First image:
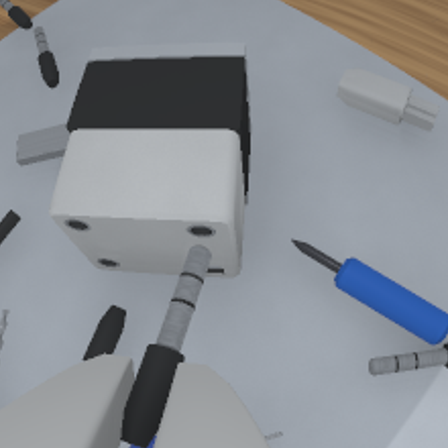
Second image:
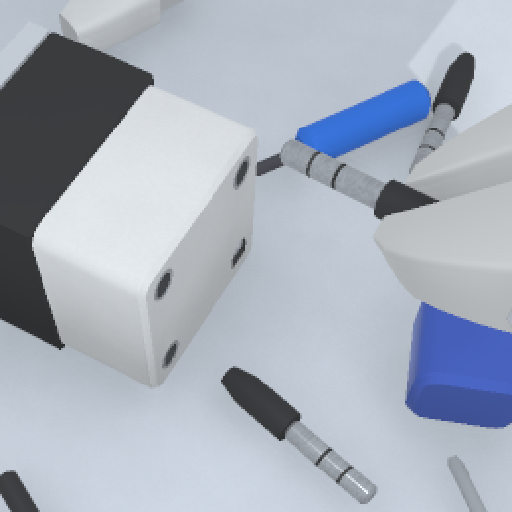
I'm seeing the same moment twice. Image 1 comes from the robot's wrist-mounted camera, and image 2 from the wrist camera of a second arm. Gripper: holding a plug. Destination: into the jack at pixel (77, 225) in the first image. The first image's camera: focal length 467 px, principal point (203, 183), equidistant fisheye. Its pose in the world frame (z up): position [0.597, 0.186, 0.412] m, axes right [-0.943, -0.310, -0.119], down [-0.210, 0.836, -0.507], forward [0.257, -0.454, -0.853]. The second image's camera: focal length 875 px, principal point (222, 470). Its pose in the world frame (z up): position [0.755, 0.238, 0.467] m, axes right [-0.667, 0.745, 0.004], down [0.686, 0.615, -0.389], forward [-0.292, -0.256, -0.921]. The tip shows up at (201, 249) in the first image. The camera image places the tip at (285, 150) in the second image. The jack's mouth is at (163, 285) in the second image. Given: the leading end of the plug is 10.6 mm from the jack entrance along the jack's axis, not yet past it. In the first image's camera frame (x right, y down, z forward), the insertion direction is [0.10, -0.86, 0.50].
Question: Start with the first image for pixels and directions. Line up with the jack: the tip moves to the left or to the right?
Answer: Left
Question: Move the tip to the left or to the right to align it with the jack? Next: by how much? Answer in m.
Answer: Left, 0.0372 m
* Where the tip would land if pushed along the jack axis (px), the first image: (205, 214)
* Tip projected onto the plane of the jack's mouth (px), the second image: (248, 134)
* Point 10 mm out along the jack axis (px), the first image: (71, 253)
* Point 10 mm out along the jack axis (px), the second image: (198, 301)
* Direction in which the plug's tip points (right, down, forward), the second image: [-0.76, -0.52, 0.38]
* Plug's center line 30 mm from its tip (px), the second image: (385, 198)
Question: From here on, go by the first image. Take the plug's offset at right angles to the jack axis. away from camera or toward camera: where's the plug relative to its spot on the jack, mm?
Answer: toward camera, 24.4 mm
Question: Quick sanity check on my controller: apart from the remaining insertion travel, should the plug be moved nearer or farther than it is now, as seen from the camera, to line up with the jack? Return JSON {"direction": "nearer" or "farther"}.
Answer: {"direction": "farther"}
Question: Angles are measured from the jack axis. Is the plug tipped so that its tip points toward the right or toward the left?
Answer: Its tip points toward the right.
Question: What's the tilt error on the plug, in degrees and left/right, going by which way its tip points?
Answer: 12° right
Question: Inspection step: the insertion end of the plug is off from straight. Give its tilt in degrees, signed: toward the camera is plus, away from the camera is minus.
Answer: -5°
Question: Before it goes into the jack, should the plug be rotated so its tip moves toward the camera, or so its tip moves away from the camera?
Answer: It should be rotated so its tip moves toward the camera.
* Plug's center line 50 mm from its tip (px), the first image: (139, 428)
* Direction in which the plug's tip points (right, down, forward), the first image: [0.28, -0.76, 0.58]
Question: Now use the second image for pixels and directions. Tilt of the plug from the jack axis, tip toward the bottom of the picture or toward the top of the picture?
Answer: Up
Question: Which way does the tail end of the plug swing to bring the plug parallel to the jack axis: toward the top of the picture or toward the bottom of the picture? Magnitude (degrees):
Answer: Up, 3 degrees
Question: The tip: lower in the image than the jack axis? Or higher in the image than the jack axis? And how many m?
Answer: Higher, 0.0416 m
